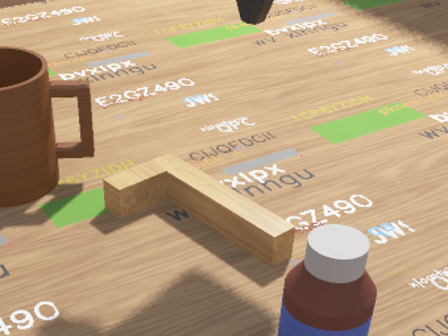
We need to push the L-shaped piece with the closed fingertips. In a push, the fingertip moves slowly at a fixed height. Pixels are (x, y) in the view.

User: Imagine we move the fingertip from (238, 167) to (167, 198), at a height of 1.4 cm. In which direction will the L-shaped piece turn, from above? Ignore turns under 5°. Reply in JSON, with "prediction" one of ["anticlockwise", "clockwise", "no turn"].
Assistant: {"prediction": "anticlockwise"}
